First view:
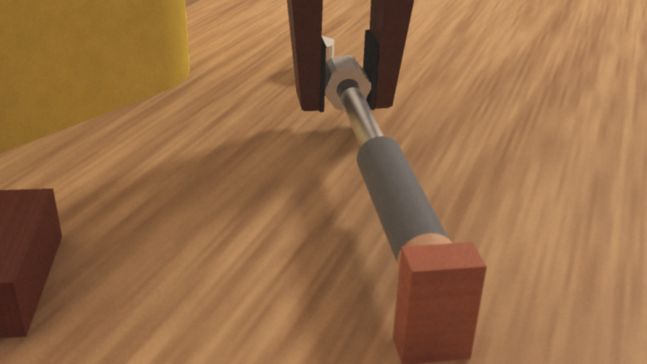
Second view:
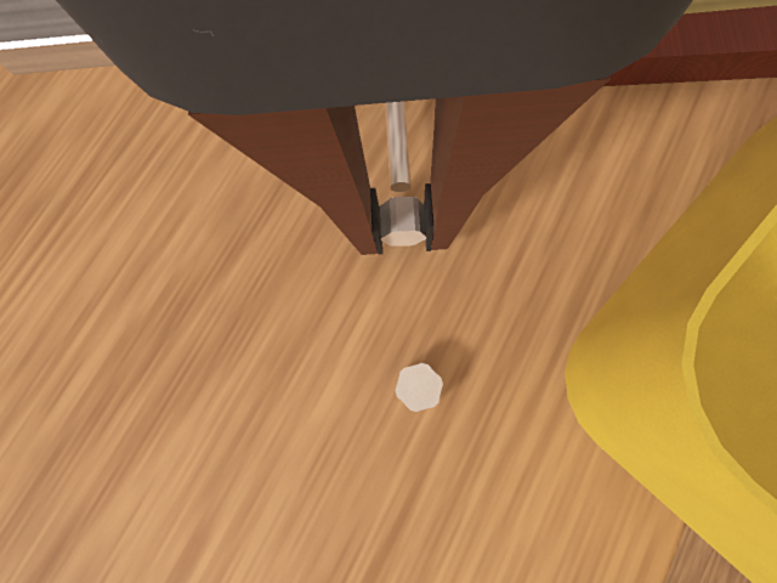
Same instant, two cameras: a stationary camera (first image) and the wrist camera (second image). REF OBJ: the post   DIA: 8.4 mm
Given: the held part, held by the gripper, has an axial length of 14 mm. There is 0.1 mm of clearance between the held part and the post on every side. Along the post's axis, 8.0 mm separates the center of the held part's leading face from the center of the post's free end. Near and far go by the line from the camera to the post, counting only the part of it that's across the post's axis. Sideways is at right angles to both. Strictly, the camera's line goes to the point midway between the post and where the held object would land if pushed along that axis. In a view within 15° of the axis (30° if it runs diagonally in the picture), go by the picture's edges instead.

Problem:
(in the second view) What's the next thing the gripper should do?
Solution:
It's lined up and straight, so guide it straight on.
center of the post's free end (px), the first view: x=352, y=98
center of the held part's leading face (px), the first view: x=348, y=89
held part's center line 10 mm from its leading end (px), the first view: x=343, y=79
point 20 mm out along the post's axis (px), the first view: x=342, y=77
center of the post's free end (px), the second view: x=400, y=187
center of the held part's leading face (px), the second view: x=401, y=205
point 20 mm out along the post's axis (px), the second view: x=403, y=234
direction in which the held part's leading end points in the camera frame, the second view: [-0.05, -0.97, 0.23]
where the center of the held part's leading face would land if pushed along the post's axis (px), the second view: x=400, y=187
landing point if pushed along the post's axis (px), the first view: x=352, y=98
